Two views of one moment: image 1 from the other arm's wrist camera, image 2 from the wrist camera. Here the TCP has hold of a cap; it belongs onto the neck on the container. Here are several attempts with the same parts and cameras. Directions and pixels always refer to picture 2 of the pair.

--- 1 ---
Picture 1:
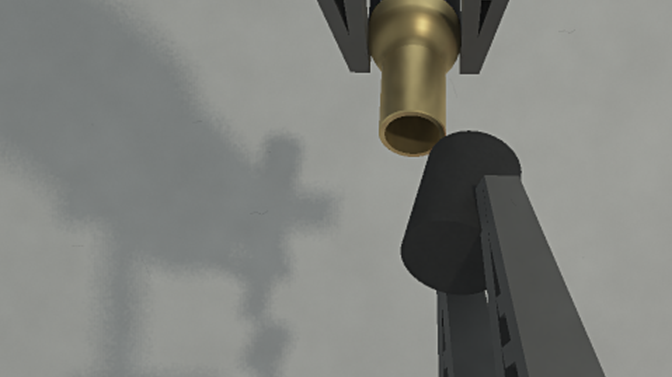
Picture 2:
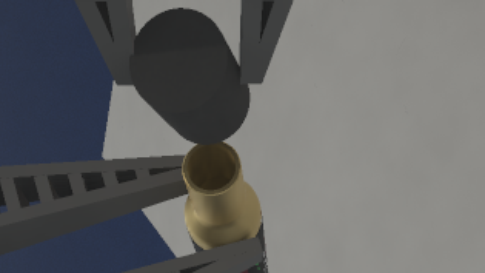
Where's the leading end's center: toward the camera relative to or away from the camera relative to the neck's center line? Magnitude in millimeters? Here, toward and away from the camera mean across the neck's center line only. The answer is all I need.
Away, 11 mm

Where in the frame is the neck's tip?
(211, 167)

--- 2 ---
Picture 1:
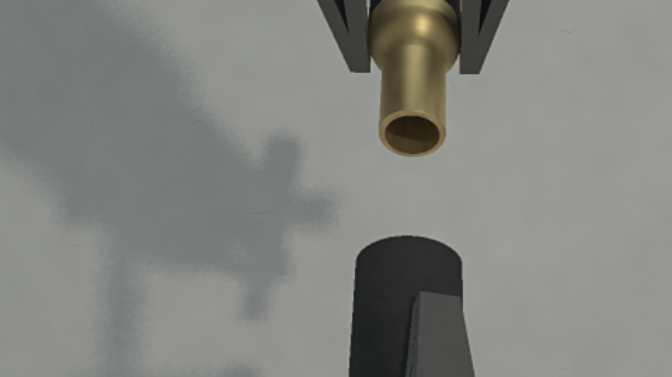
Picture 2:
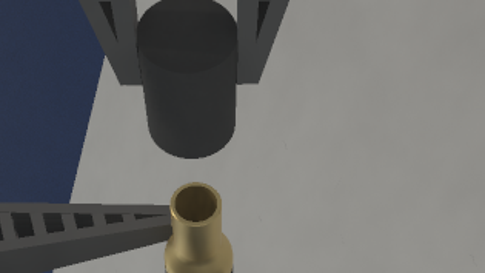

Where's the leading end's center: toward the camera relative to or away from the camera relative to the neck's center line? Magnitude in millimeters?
0 mm

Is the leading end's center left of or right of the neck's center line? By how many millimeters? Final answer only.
0 mm

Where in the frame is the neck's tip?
(195, 203)
